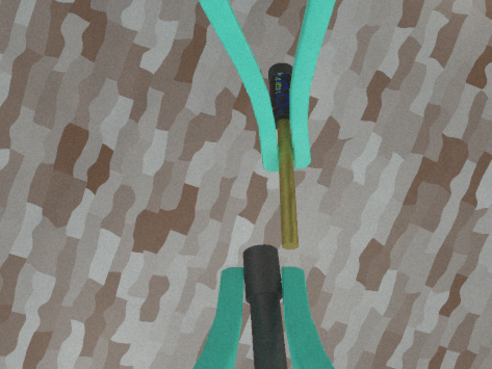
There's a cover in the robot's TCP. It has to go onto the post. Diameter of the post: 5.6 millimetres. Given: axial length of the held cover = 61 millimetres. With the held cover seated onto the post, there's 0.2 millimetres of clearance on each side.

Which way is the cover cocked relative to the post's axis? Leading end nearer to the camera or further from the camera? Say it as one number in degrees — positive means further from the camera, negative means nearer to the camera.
0
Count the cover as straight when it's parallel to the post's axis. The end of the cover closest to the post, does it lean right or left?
It leans left.
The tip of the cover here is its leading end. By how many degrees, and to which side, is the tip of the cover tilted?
5° to the left
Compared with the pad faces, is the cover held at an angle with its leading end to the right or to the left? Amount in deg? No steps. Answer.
5° left
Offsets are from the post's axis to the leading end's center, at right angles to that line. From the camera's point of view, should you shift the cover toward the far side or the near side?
The far side
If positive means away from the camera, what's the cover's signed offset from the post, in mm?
-13.3 mm
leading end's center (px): (260, 251)
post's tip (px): (290, 246)
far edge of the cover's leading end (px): (260, 258)
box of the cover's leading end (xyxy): [242, 244, 277, 258]
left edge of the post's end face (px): (281, 246)
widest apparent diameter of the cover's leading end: 35 px
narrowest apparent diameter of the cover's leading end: 14 px
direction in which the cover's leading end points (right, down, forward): [-0.09, -0.73, 0.67]
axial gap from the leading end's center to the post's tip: 7.0 mm
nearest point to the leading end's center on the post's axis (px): (291, 268)
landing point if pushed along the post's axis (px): (260, 228)
